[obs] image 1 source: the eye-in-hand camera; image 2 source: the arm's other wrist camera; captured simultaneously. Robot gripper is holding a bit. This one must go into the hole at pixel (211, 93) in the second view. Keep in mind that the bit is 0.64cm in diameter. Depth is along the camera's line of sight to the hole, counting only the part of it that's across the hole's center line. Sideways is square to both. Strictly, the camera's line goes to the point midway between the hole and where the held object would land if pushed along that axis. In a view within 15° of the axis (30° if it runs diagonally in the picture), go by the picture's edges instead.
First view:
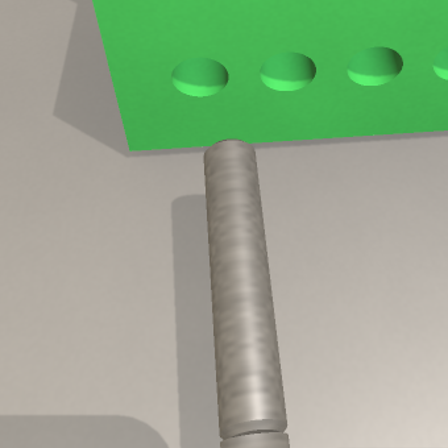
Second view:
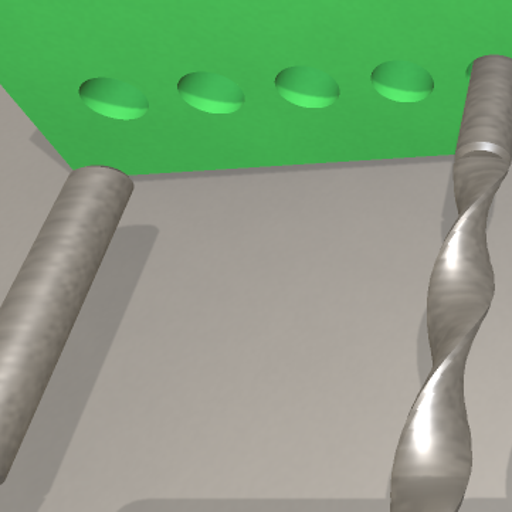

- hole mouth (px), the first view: (288, 72)
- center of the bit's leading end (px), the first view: (229, 150)
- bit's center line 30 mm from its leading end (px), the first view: (253, 423)
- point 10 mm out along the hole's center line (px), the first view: (293, 131)
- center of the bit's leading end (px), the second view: (103, 177)
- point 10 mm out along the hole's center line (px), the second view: (177, 157)
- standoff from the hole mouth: 11.4 mm
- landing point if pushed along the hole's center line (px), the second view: (149, 104)
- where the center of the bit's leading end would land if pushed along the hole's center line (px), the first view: (228, 82)
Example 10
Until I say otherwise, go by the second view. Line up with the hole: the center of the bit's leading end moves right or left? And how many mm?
right, 5.4 mm
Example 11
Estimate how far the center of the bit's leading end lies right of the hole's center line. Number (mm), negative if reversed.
-5.4
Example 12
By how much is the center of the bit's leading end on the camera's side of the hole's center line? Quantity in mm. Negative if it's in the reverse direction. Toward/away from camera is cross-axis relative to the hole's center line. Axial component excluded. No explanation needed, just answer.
-6.2
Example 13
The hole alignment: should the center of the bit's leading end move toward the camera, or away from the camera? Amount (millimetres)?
toward, 6.2 mm
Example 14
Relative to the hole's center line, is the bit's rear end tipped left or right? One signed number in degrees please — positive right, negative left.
+5
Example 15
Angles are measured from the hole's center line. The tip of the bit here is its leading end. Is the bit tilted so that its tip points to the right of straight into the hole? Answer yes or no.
no
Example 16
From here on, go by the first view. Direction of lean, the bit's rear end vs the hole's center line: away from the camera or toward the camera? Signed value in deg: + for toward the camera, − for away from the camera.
-4
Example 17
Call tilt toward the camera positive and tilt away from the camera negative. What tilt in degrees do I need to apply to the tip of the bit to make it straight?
-4°
